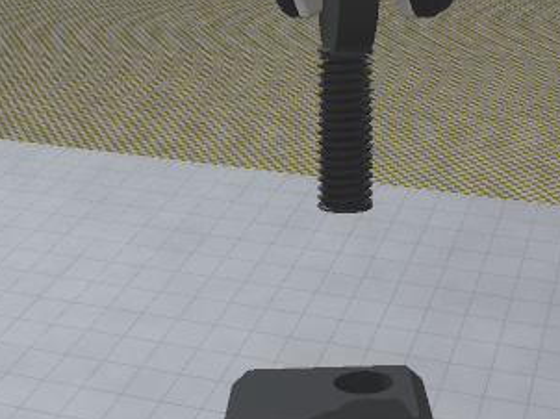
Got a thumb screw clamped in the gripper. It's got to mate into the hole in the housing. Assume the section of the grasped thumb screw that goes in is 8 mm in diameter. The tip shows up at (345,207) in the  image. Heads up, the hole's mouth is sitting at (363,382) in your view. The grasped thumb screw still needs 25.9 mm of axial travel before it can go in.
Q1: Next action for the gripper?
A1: Move the thumb screw 2.2 mm to the right and 0.6 mm nearer to the camera. Then push it straight in.
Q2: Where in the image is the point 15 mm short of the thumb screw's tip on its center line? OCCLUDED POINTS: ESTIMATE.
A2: (345,99)
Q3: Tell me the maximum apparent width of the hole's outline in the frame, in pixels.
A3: 60
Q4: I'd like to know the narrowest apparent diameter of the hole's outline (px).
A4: 23
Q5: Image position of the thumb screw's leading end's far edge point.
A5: (345,202)
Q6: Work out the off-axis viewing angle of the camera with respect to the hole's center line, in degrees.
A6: 68
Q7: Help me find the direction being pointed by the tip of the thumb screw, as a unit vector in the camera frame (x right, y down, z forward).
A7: [-0.01, 0.97, 0.26]
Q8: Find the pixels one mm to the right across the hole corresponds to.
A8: 6.8
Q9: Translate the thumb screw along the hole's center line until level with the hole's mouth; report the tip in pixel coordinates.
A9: (348,381)
